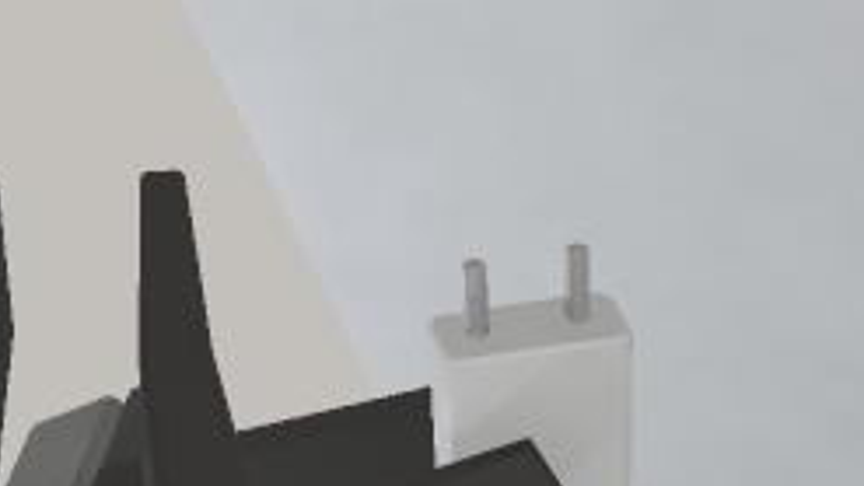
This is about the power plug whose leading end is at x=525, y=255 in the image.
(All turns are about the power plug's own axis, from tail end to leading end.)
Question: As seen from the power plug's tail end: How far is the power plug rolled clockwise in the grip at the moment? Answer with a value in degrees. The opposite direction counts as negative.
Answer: 17
